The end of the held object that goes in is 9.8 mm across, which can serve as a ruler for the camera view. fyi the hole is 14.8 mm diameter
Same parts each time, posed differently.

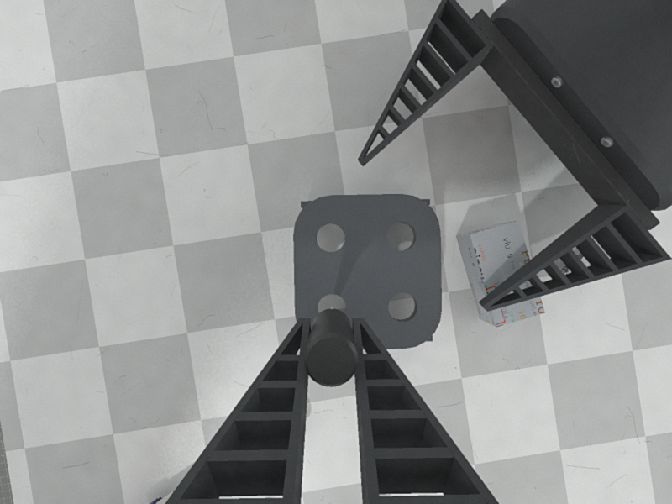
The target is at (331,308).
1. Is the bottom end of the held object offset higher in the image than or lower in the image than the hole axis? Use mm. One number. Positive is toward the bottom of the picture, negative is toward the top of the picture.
0.0
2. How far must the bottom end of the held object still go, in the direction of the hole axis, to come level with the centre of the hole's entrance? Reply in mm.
Can't tell exactly when looking along the axis: roughly 0 to 12 mm. A look from the side would settle it.

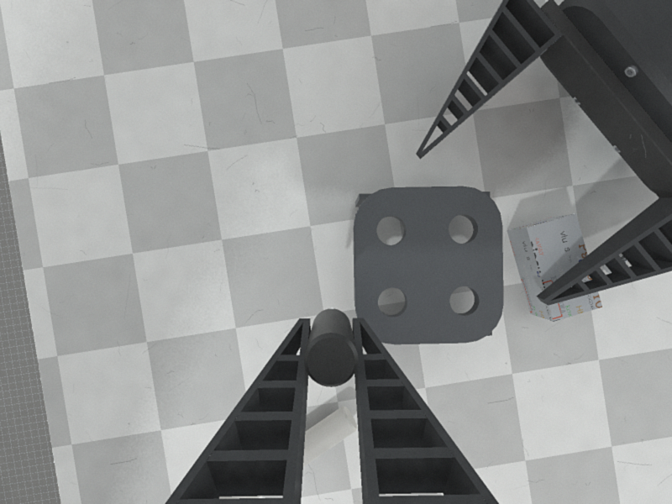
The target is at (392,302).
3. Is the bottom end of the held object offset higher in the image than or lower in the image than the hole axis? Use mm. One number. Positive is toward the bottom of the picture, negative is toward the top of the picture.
3.5
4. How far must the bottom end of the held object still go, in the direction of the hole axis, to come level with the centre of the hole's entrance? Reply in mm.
Can't tell exactly when looking along the axis: roughly 0 to 9 mm. A look from the side would settle it.

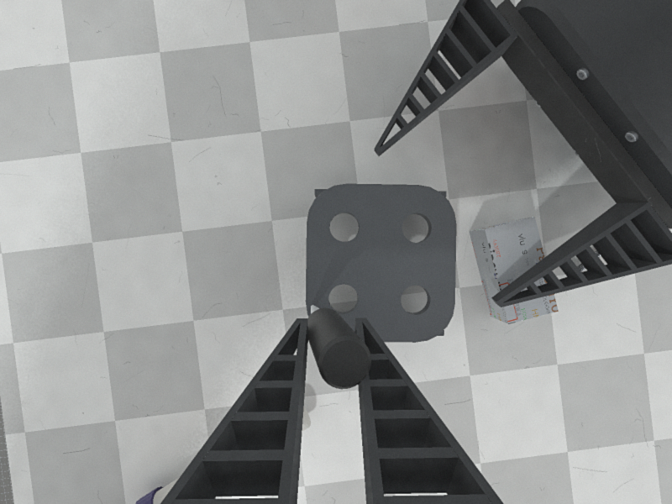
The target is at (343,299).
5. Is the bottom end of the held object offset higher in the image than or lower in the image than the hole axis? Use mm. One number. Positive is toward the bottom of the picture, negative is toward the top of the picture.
3.8
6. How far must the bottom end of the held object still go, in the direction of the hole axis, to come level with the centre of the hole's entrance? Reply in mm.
Can't tell exactly when looking along the axis: roughly 0 to 9 mm. A look from the side would settle it.

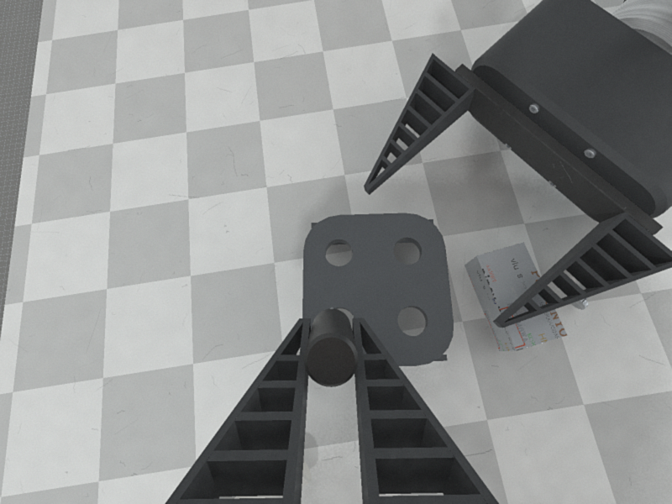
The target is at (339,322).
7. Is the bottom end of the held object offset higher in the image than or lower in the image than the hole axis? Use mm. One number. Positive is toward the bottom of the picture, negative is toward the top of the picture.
-5.9
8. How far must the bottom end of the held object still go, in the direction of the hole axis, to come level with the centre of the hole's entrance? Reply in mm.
Can't tell exactly when looking along the axis: roughly 0 to 11 mm. A look from the side would settle it.

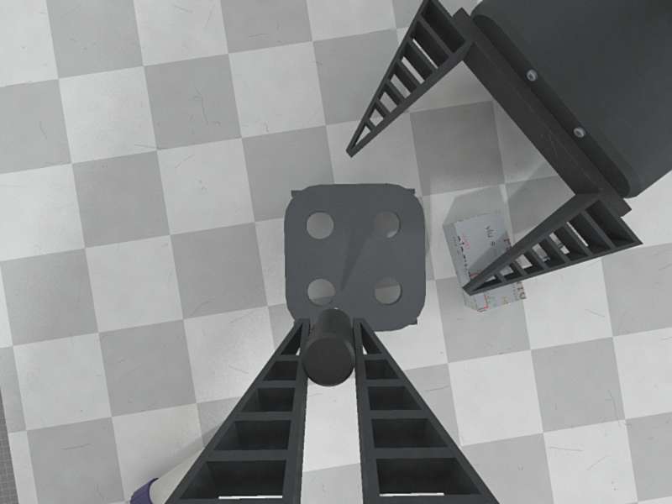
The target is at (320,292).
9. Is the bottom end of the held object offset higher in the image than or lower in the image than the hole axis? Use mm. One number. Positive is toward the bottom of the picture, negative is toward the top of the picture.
7.1
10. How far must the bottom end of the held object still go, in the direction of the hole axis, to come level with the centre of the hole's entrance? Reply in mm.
Can't tell exactly when looking along the axis: roughly 1 to 21 mm. A look from the side would settle it.

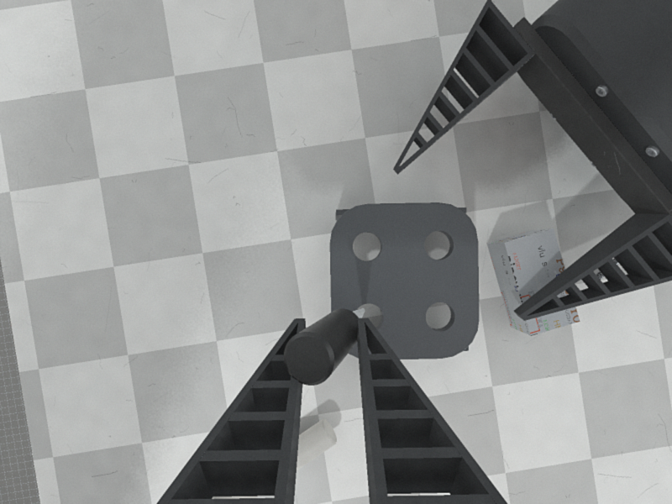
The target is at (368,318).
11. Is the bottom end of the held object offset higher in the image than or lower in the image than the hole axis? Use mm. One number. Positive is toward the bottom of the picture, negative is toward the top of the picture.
-4.5
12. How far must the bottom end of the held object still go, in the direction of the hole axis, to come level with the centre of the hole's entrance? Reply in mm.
Can't tell exactly when looking along the axis: roughly 0 to 12 mm. A look from the side would settle it.
